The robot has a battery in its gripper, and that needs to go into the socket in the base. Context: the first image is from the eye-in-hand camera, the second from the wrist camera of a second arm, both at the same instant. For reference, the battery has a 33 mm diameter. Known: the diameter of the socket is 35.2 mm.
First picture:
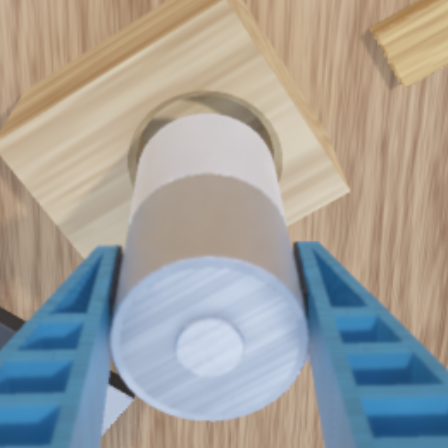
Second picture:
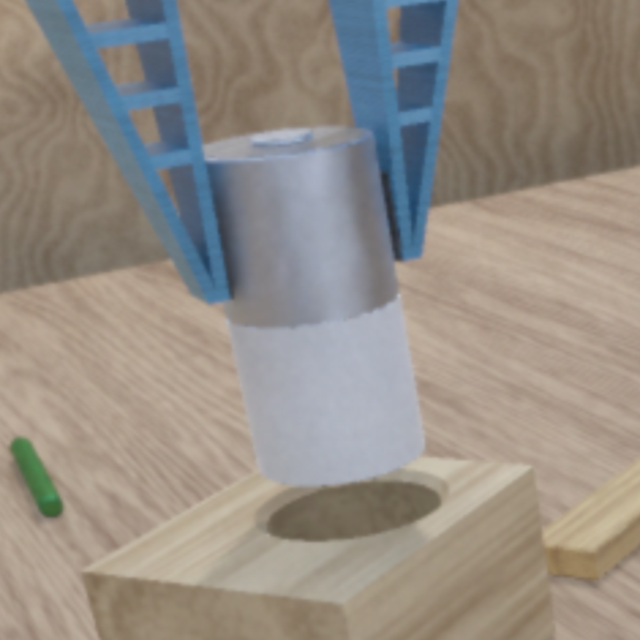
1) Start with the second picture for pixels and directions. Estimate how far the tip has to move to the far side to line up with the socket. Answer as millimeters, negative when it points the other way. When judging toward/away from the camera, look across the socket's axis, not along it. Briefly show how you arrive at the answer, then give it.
The second picture: tip at (342, 457), socket at (352, 503)
The first picture: tip at (206, 176), socket at (205, 163)
Let g be the gap along the axis, d the offset away from the second picture's camera, and s the offset to the right in the second picture
s ≈ -0.2 mm
In the second picture it looks 9.3 mm out along the axis: 0.94 g + 0.34 d = 9.3
In the first picture it looks 3.1 mm out along the axis: 0.44 g - 0.85 d + 0.31 s = 3.1
Solving: g = 9.5 mm, d = 1.2 mm
=> -1.2

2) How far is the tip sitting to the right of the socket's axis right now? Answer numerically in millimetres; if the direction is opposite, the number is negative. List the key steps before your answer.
Tip at (342, 457), socket at (352, 503)
Gap along the axis ≈ 9.5 mm
Pushed straight in, it lands at (351, 501)
Its miss has a component of 1.2 px left
Scale that way ≈ 5.04 px/mm
Offset = 1.2 / 5.04 = 0.2 mm
=> -0.2
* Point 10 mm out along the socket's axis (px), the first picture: (205, 181)
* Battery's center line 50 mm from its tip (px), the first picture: (208, 303)
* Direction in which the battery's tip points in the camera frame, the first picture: [-0.01, -0.34, 0.94]
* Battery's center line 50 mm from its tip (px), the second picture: (293, 202)
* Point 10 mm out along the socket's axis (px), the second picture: (343, 456)
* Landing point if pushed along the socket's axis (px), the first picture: (205, 159)

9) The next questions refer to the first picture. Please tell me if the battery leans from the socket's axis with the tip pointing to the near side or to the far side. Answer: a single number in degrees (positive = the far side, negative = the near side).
0

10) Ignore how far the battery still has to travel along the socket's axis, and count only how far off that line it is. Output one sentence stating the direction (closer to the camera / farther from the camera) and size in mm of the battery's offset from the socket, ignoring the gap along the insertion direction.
The battery is 1.1 mm closer to the camera.

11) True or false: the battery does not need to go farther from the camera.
False
